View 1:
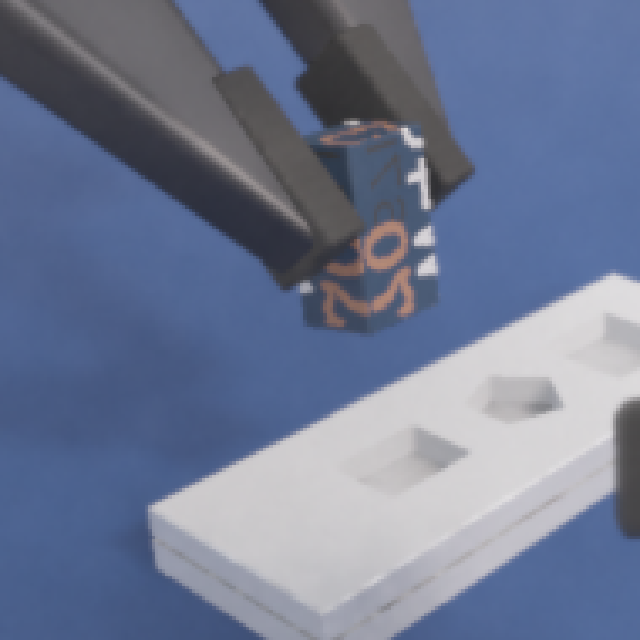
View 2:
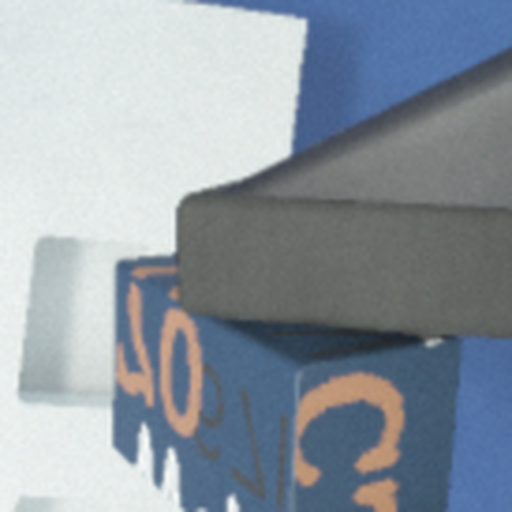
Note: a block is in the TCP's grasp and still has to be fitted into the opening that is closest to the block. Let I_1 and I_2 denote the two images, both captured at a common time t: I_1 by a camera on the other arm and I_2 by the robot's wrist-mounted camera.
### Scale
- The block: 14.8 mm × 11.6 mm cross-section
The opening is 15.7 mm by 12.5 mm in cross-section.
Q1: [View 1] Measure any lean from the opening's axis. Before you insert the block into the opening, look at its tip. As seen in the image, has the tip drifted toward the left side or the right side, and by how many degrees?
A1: The right side, 3 degrees
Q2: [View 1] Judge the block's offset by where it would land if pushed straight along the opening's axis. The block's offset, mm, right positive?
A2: -2.7 mm
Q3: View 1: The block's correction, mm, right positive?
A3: 2.7 mm
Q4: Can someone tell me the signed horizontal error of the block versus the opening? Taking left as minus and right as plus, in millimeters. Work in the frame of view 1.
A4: -2.7 mm
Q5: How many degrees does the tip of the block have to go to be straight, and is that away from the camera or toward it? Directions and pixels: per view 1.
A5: 9°, away from the camera
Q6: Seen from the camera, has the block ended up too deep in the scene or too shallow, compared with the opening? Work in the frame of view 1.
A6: Too shallow
